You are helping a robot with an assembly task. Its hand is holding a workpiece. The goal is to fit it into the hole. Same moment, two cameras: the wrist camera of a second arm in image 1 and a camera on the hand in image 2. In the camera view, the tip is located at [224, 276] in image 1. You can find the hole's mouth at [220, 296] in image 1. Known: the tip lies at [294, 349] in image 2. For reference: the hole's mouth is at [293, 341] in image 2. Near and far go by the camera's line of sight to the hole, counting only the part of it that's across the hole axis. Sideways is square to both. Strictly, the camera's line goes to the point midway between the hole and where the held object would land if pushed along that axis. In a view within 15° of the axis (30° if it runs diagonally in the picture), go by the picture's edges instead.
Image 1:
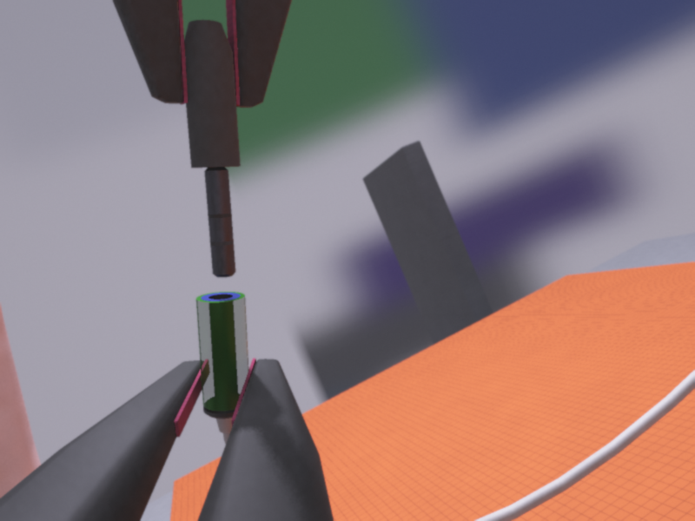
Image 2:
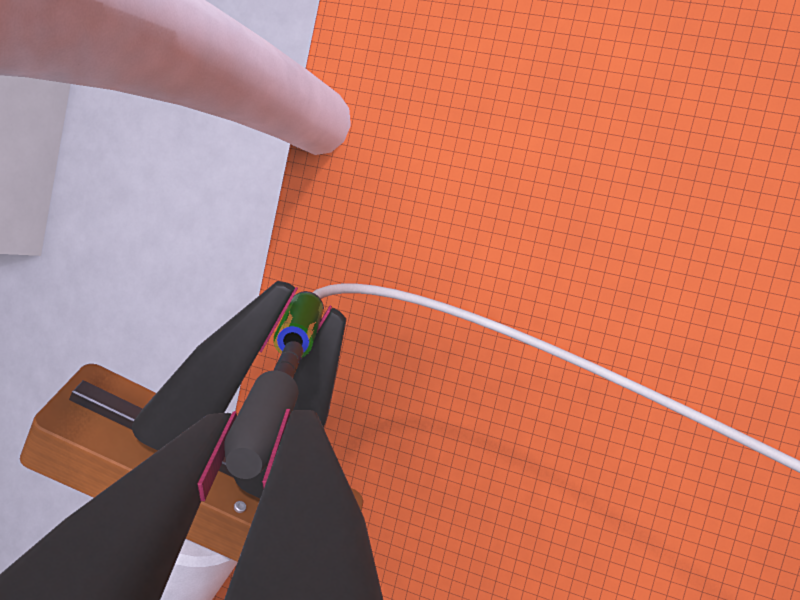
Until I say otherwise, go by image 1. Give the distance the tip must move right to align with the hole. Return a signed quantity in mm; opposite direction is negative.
-1.3
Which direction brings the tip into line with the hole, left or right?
left
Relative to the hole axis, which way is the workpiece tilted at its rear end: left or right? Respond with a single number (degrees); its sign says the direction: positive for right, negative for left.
-1
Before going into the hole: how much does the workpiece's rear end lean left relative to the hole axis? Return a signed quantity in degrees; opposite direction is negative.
1
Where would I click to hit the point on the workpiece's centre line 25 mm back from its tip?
[217, 185]
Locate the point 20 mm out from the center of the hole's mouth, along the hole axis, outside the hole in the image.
[216, 225]
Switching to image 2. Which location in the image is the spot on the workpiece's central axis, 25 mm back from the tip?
[279, 383]
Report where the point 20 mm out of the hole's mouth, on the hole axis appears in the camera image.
[282, 366]
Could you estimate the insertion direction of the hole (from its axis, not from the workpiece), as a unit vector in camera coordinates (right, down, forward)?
[-0.02, -0.34, 0.94]
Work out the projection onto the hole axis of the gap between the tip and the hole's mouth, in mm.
5.8 mm
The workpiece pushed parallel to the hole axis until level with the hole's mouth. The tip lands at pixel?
[296, 341]
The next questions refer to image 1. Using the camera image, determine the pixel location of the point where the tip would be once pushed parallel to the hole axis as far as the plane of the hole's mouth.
[225, 296]
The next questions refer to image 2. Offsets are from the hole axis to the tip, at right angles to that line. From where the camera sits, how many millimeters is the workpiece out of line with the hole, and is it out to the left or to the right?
1.3 mm, to the right
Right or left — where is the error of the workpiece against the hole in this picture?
Right
